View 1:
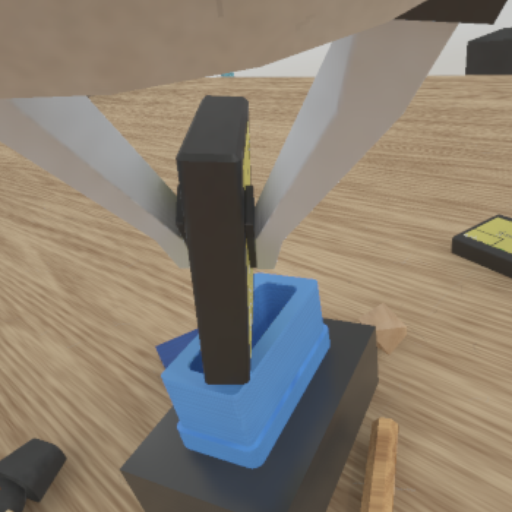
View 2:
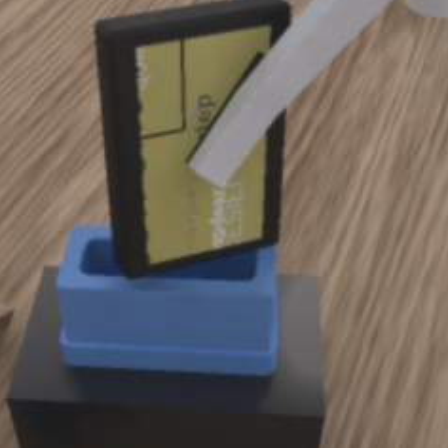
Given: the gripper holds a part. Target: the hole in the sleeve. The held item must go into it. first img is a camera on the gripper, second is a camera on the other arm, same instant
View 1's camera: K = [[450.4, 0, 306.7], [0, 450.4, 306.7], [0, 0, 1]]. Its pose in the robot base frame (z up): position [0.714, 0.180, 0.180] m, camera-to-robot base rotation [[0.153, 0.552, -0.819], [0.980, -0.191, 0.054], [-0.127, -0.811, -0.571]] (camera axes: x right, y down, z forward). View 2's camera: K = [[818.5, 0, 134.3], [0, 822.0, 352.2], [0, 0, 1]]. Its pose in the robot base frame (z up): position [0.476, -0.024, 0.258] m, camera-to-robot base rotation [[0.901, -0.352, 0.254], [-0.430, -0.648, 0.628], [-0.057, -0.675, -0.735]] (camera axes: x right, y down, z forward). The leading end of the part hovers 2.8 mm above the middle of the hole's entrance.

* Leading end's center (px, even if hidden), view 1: (232, 332)
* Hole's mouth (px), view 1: (247, 323)
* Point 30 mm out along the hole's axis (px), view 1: (230, 257)
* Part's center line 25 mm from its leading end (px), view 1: (228, 277)
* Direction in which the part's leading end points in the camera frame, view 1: [-0.05, 0.79, 0.62]
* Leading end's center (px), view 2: (196, 253)
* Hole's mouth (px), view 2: (168, 258)
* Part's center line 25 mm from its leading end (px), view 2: (195, 184)
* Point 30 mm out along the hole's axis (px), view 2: (165, 184)
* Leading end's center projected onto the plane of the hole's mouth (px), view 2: (196, 260)
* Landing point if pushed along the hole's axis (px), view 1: (234, 338)
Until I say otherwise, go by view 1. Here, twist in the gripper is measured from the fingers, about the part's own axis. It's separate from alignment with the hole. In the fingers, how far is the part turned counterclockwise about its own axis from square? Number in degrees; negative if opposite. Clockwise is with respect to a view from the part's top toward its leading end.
0
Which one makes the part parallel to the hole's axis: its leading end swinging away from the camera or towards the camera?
Towards
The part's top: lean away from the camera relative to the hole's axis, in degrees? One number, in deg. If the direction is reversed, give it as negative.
-6
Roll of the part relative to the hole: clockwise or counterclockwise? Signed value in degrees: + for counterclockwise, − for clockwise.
27
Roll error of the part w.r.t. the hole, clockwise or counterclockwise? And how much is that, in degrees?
27 deg counterclockwise
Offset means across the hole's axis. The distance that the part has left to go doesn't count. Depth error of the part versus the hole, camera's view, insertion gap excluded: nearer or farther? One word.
nearer
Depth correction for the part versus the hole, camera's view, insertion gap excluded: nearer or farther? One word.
farther
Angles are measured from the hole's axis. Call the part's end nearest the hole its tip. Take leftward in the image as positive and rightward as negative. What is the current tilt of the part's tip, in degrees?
9°
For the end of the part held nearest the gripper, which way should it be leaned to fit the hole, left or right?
left
